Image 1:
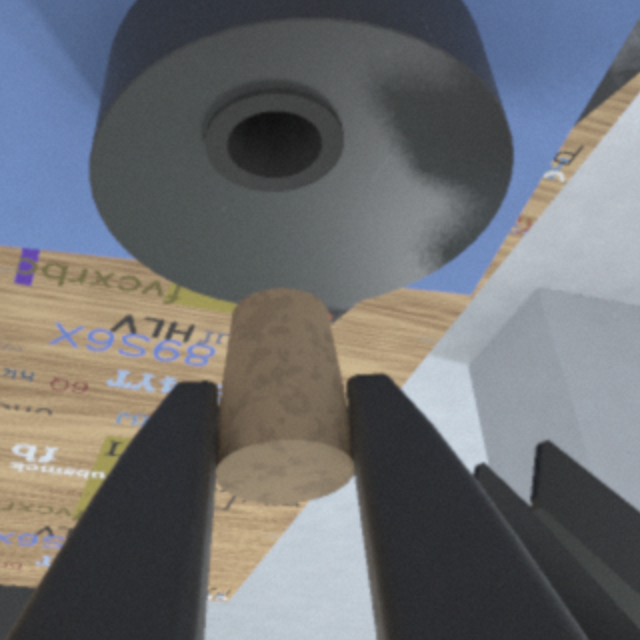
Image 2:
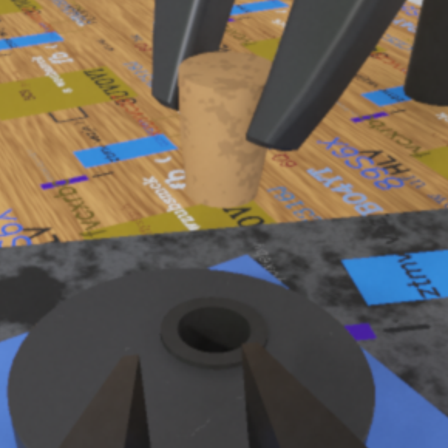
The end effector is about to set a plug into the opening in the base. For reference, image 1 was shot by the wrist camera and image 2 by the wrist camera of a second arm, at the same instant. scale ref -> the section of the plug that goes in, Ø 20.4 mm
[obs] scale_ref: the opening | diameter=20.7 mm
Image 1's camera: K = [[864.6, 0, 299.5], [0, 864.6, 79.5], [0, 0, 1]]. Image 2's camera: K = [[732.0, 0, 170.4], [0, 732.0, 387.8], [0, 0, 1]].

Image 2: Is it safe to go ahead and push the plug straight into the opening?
Yes. It's lined up and straight, so slide it straight in.
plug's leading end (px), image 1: [279, 316]
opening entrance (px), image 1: [274, 145]
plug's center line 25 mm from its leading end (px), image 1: [284, 454]
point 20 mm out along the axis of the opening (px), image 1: [276, 217]
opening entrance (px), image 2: [214, 329]
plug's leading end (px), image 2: [221, 189]
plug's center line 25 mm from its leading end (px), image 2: [228, 84]
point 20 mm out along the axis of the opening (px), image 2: [217, 269]
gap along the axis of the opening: 43 mm
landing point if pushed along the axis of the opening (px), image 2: [214, 329]
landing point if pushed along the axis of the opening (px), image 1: [274, 145]
